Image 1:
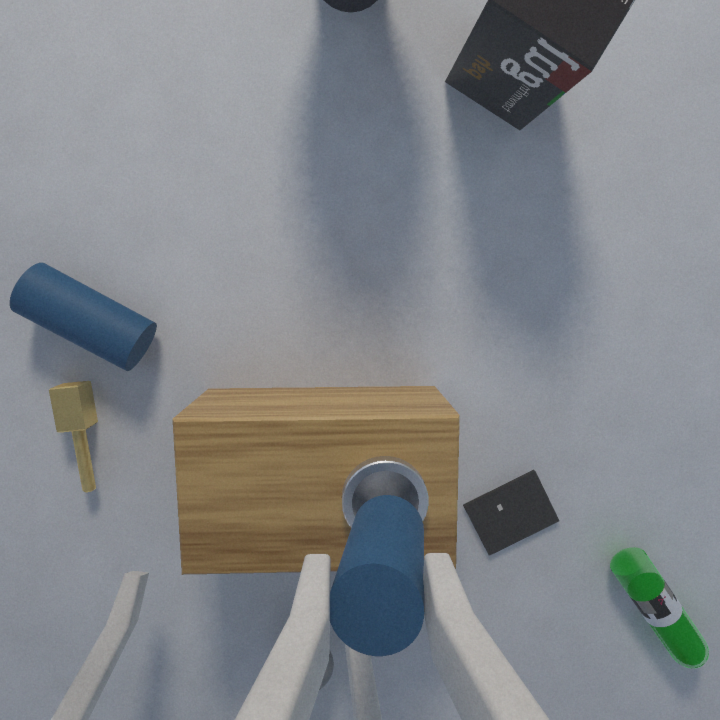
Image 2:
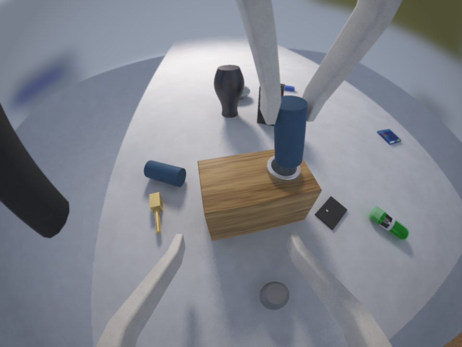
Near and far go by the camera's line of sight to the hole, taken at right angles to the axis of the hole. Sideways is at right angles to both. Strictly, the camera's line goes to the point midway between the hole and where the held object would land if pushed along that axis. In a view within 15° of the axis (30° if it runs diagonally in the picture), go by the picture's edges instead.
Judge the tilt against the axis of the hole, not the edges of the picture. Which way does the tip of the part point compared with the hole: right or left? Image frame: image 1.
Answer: Right
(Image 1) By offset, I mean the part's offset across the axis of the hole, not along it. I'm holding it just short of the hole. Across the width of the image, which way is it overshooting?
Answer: To the left.
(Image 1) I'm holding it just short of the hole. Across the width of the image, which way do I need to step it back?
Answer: To the right.
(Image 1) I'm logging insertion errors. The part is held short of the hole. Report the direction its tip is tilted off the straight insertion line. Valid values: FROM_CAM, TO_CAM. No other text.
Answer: FROM_CAM
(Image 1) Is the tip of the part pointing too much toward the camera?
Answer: No
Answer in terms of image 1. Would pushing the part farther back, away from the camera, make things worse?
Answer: Yes
